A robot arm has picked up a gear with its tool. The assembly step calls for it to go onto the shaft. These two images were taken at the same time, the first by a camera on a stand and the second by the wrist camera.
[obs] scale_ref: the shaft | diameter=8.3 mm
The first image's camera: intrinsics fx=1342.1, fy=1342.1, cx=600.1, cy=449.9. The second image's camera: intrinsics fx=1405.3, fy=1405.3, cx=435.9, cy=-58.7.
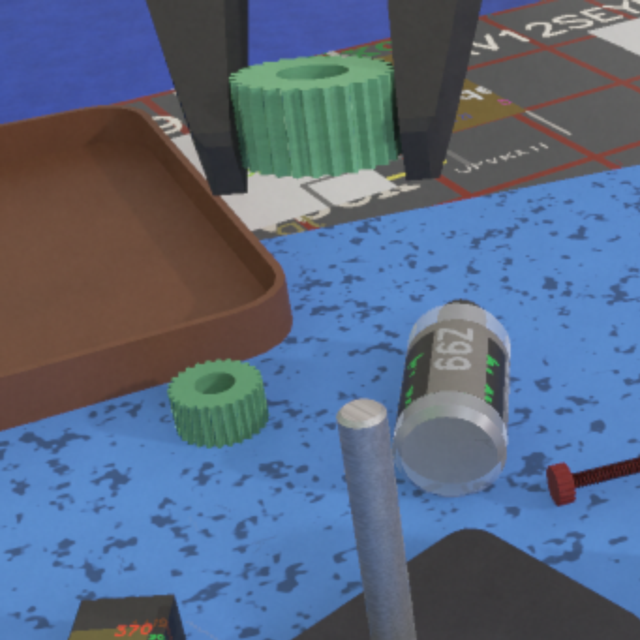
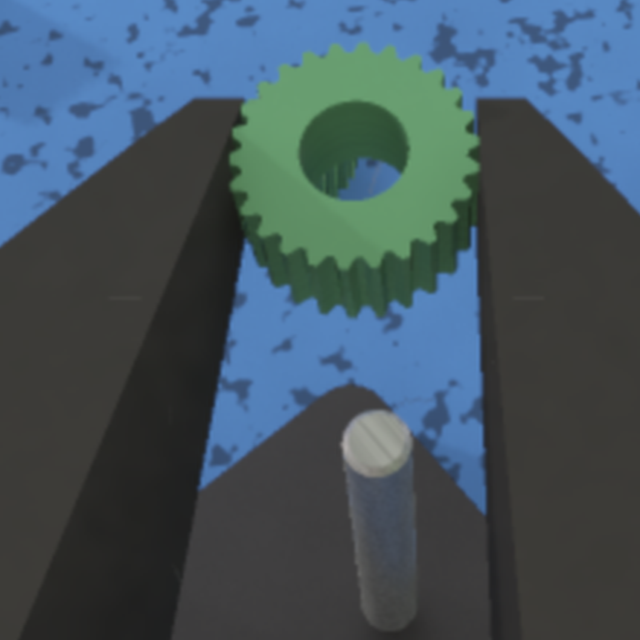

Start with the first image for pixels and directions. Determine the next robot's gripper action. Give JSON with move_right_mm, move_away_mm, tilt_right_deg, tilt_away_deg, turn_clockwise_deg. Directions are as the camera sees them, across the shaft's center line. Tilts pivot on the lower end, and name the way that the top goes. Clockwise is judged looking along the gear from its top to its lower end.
{"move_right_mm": 0.3, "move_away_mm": 3.3, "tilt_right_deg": -1, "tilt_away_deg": -8, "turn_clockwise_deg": 0}
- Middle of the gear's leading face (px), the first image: (323, 155)
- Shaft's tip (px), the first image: (361, 410)
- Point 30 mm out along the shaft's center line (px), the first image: (337, 244)
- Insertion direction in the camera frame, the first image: [0.01, 0.81, 0.58]
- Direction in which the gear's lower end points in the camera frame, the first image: [0.03, 0.89, 0.46]
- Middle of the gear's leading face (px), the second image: (361, 205)
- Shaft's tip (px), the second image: (376, 440)
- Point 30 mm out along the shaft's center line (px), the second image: (366, 315)
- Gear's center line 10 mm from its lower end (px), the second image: (355, 158)
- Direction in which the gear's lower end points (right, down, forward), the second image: [0.01, 0.58, 0.81]
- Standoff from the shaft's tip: 45.6 mm
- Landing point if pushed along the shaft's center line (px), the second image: (377, 413)
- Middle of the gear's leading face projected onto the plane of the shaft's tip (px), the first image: (361, 421)
